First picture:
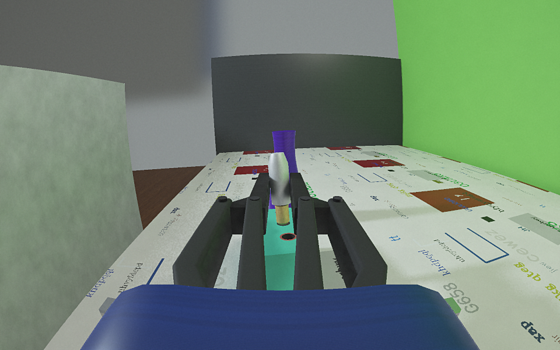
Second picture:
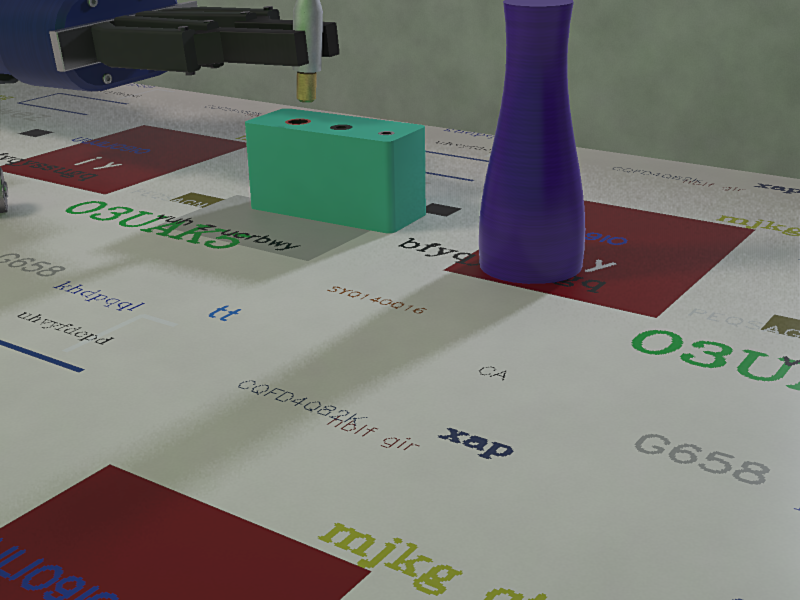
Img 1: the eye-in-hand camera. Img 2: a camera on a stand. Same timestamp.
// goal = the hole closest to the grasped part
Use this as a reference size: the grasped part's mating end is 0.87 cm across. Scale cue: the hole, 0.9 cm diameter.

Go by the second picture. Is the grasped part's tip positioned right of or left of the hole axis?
Right

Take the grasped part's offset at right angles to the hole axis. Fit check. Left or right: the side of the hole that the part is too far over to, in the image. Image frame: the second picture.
Right

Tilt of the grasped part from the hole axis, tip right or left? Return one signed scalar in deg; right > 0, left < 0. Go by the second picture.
-4
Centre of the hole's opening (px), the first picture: [288, 236]
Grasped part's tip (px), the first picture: [283, 222]
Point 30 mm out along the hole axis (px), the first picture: [286, 193]
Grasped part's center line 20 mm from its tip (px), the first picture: [280, 193]
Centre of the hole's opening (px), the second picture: [298, 121]
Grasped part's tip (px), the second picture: [306, 101]
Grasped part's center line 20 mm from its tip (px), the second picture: [307, 55]
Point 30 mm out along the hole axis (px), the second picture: [294, 53]
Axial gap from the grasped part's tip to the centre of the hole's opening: 9.0 mm
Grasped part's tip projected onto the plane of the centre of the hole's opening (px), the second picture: [307, 121]
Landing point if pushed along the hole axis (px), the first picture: [283, 235]

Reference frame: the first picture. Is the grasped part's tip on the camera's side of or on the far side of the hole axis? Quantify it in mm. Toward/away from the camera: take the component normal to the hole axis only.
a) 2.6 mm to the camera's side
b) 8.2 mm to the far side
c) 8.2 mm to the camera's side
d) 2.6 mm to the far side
d

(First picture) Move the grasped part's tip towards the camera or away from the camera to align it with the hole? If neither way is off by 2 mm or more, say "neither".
Towards
